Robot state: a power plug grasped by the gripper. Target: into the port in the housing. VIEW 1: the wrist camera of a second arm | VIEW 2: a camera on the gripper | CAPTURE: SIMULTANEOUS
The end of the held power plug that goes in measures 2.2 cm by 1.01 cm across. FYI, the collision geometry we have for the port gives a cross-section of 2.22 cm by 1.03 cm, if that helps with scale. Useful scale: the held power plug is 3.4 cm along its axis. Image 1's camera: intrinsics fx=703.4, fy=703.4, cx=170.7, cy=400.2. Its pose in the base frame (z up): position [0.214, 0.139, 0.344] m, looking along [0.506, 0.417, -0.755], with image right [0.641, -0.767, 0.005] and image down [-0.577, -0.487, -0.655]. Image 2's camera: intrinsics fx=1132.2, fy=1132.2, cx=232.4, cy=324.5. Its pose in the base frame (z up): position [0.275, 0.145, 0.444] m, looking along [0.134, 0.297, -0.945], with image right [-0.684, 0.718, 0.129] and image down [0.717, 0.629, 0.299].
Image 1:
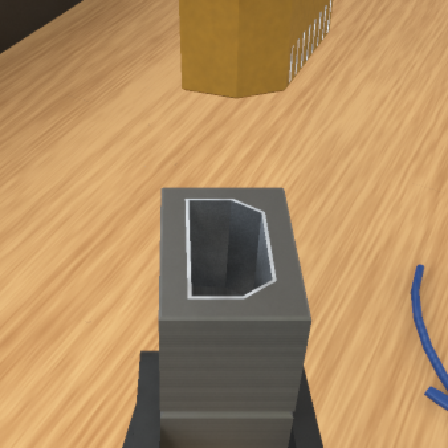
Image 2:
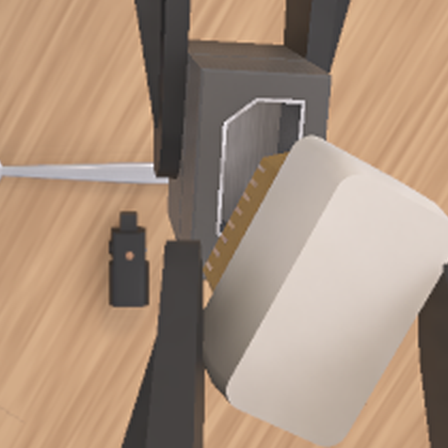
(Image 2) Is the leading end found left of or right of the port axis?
Left

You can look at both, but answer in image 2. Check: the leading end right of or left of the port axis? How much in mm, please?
Left, 2.7 mm

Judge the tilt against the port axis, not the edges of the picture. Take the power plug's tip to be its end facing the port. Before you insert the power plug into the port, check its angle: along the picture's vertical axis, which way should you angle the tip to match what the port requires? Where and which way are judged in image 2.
Up

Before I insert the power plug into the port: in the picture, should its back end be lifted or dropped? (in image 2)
Dropped

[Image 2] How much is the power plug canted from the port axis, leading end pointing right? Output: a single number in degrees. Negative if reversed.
-2.8

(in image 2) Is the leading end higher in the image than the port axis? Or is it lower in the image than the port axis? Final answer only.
Lower

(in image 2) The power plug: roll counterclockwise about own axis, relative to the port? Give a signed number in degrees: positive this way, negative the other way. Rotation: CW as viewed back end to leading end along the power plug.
-25.1

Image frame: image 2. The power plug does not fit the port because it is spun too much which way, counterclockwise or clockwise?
clockwise

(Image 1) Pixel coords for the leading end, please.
(264, 54)

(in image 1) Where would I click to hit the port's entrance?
(228, 244)

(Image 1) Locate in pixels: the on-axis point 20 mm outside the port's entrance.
(238, 95)

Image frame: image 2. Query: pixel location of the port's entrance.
(259, 180)

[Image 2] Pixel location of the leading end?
(267, 231)

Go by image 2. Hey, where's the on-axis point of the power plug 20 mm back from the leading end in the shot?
(306, 275)

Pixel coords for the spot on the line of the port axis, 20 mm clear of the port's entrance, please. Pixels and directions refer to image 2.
(283, 215)

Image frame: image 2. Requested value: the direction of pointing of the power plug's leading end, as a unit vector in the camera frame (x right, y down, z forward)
[-0.18, -0.31, 0.93]

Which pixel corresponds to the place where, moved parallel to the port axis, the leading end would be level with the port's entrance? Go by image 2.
(240, 187)

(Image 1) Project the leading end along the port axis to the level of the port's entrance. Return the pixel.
(247, 240)

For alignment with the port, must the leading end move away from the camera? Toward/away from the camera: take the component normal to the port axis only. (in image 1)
No
